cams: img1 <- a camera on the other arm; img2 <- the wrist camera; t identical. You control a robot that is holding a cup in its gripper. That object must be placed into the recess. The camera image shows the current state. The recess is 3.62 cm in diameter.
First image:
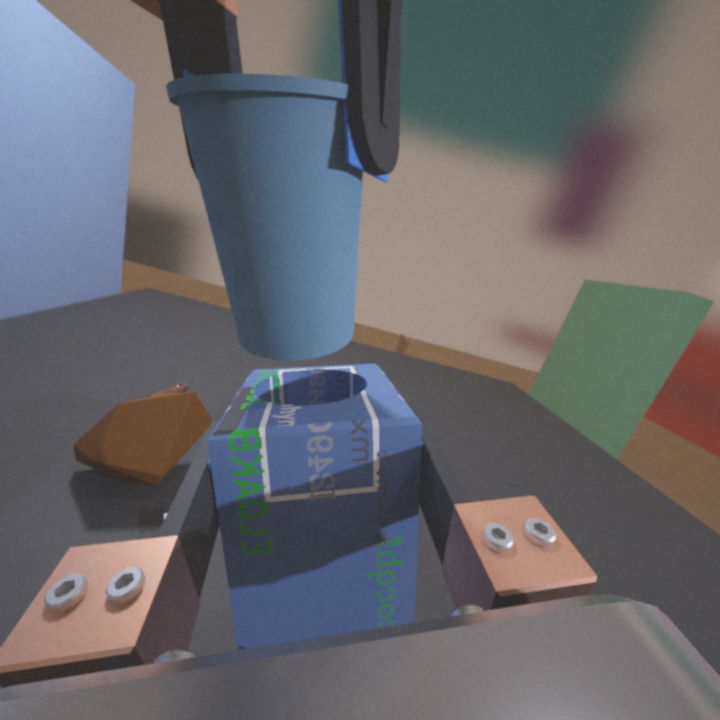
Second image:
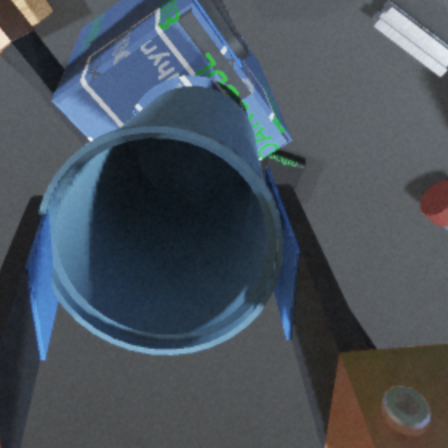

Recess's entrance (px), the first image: [311, 384]
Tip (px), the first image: [297, 331]
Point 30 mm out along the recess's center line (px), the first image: [306, 289]
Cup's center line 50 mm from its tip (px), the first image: [278, 123]
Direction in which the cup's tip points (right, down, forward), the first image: [-0.01, 0.85, 0.52]
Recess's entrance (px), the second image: [190, 130]
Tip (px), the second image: [193, 146]
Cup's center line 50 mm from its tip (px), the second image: [163, 233]
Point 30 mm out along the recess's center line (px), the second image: [195, 190]
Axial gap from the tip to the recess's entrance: 17.9 mm
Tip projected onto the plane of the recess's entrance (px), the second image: [190, 114]
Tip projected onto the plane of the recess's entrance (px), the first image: [301, 389]

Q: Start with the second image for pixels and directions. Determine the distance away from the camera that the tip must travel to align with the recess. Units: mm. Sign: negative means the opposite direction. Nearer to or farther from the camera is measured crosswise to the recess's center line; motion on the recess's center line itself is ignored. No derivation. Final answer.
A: 5.3

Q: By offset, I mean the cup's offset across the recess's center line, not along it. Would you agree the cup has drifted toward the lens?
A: Yes

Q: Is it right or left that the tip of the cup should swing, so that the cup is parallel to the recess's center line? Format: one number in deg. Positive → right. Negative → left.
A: -8

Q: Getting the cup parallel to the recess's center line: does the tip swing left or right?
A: Left

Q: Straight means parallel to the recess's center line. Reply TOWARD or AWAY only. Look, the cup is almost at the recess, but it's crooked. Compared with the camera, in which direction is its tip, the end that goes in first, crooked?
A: AWAY

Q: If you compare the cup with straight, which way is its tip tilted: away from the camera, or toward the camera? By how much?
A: Away from the camera, 15 degrees

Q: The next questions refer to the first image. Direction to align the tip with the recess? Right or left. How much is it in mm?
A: Right, 3.3 mm

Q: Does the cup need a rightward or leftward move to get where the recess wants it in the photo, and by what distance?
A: Rightward, 3.3 mm
